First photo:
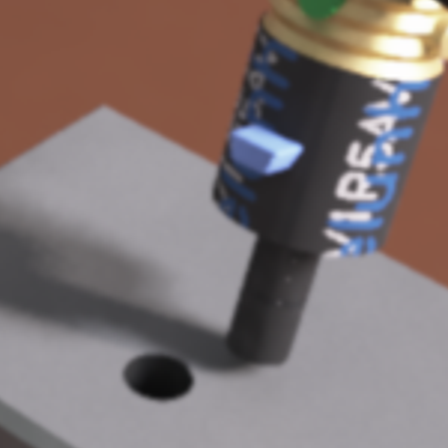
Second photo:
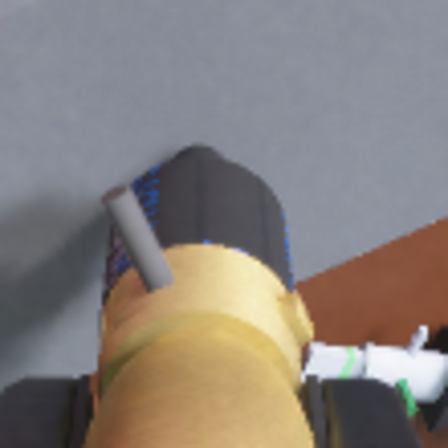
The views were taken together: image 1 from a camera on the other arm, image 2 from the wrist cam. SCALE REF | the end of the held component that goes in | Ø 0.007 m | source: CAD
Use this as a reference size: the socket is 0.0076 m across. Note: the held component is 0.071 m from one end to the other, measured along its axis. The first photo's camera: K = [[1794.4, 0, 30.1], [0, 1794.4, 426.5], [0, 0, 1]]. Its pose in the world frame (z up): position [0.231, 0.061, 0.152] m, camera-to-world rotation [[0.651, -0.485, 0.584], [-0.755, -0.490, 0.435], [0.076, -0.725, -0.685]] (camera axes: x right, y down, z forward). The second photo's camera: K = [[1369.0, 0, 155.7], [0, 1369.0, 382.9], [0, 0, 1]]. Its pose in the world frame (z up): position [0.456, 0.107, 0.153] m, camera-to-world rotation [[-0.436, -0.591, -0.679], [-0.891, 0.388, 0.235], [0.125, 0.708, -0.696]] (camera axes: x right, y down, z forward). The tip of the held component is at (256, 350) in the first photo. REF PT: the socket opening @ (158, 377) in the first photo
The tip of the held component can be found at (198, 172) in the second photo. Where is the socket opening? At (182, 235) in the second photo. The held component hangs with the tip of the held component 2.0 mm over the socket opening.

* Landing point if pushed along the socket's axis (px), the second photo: (195, 161)
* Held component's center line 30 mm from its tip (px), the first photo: (338, 86)

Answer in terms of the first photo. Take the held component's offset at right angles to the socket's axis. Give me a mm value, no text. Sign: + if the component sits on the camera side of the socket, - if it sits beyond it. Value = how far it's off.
-5

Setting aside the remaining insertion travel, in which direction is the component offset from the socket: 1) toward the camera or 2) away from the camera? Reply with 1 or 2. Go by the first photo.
2
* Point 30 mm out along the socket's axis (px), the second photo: (221, 417)
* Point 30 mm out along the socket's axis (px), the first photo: (198, 140)
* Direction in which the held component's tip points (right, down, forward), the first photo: [-0.21, 0.84, 0.50]

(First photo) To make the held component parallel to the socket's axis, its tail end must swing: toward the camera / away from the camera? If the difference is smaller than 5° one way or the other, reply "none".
Toward

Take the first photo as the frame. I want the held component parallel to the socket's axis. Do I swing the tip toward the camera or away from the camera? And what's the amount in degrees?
Away, 14°

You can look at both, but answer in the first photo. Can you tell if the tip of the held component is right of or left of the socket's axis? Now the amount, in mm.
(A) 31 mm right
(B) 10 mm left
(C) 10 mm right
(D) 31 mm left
C

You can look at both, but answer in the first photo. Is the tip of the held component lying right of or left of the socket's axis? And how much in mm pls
Right, 10 mm
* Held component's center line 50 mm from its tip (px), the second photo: (198, 427)
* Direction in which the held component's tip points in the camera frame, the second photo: [0.03, -0.55, 0.83]
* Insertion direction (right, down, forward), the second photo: [-0.12, -0.71, 0.70]
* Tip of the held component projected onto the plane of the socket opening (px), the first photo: (253, 364)
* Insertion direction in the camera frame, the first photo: [-0.08, 0.72, 0.68]

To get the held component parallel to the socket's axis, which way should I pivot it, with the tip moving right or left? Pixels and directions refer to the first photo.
Right
